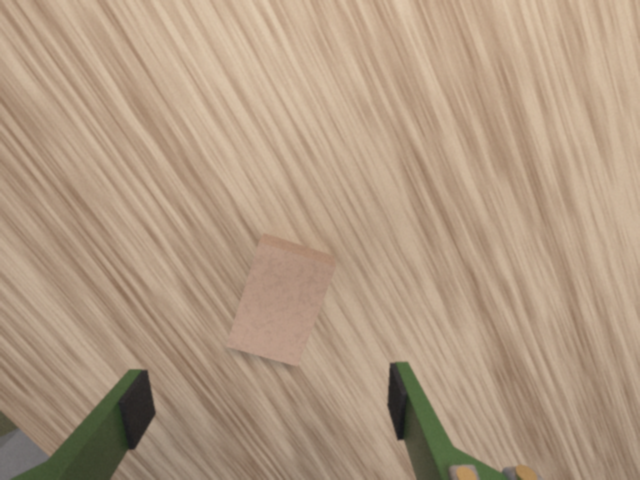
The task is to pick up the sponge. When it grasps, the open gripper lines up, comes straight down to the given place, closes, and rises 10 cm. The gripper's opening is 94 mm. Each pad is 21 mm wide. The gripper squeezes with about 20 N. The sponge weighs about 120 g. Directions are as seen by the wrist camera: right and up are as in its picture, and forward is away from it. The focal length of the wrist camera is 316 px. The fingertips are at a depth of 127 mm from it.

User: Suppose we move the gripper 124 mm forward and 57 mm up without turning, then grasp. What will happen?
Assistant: A finger catches its edge, and pushes it aside.

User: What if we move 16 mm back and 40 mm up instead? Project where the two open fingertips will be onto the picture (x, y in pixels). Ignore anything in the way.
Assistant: (128, 298) and (398, 292)

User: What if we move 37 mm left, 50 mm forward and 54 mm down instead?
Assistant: (134, 445) and (303, 439)

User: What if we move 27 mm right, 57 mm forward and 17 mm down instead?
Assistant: (252, 373) and (413, 368)

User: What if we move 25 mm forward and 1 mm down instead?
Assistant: (180, 369) and (376, 363)

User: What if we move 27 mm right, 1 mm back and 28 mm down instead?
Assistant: (220, 463) and (455, 455)

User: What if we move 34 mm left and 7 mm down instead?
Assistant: (67, 409) and (304, 401)
